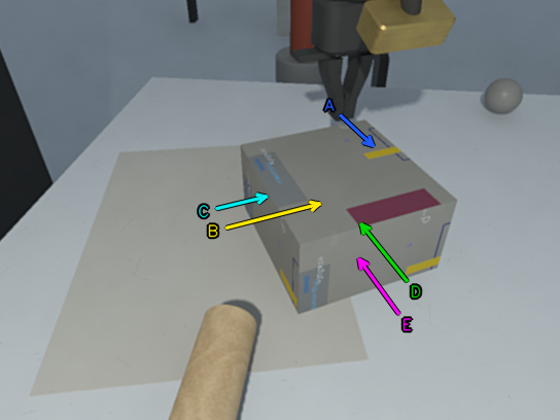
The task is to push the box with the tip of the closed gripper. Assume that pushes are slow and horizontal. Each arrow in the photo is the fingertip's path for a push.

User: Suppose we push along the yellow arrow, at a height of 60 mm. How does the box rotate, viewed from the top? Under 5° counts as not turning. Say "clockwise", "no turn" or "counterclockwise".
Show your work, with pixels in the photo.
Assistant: The push goes from (226, 227) to (319, 204).
In the photo, it goes mostly right.
The center of mass is at (335, 204). Projected to the push's height, it's at (338, 176).
The push's line passes below the center of mass.
Pushing right, below the center of mass, turns it counterclockwise.
Answer: counterclockwise
